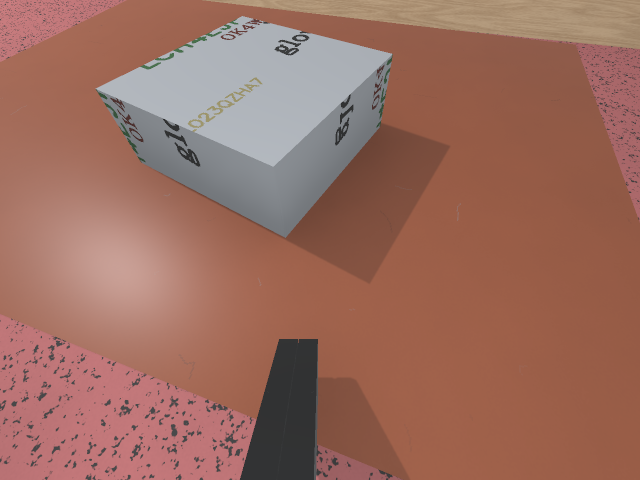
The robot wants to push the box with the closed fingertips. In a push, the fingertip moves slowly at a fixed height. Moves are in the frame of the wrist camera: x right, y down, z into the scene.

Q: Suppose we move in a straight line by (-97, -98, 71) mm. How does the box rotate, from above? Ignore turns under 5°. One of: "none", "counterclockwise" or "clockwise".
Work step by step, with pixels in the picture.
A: The push goes from (299, 363) to (132, 132).
In the picture, it goes mostly up.
The center of mass is at (260, 110). Projected to the push's height, it's at (264, 131).
The push's line passes left of the center of mass.
Pushing up, left of the center of mass, turns it clockwise.
Answer: clockwise

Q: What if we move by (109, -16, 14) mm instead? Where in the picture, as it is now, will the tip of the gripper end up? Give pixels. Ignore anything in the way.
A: (602, 303)
